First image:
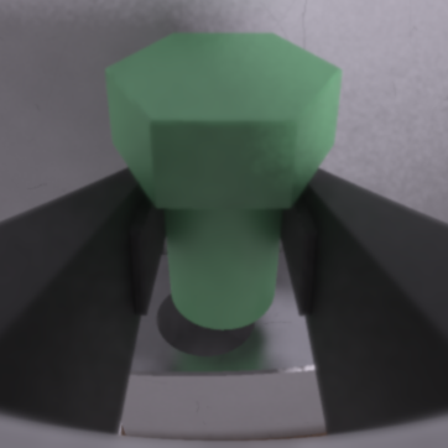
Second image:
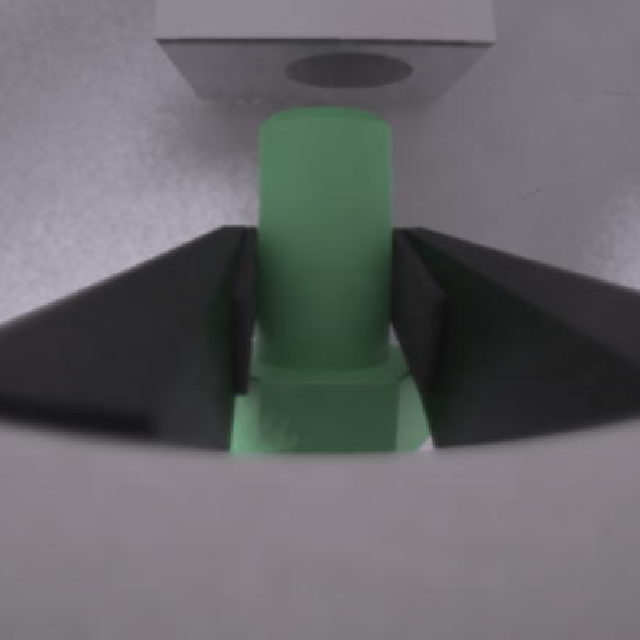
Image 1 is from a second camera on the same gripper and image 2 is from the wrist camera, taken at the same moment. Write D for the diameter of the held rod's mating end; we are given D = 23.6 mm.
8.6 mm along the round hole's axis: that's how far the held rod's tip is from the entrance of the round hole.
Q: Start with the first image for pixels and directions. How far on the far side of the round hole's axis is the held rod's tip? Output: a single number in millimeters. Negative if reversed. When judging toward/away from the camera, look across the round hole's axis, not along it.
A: 0.3

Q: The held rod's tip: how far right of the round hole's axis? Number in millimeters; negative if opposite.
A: 4.2

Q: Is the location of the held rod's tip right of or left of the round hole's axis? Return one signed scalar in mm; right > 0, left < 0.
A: 4.2
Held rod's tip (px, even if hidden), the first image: (223, 295)
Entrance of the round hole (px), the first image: (205, 317)
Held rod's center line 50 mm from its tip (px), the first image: (223, 113)
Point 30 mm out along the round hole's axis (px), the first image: (203, 232)
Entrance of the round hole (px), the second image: (348, 72)
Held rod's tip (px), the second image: (325, 118)
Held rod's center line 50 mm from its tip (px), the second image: (320, 395)
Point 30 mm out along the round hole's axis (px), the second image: (348, 238)
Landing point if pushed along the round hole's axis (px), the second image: (325, 72)
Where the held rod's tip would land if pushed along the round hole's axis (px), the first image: (223, 316)
